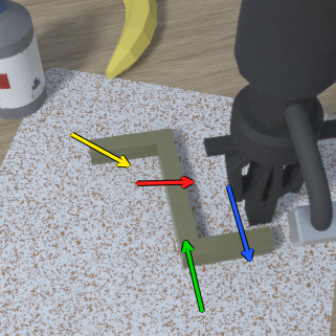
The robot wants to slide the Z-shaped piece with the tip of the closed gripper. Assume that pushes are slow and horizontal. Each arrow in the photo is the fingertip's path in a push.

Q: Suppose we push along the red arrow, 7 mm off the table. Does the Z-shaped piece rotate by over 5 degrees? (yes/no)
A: yes

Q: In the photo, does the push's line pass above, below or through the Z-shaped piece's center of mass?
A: Above it

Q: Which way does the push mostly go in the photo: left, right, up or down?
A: right

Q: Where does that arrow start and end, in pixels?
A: From (137, 183) to (191, 182)
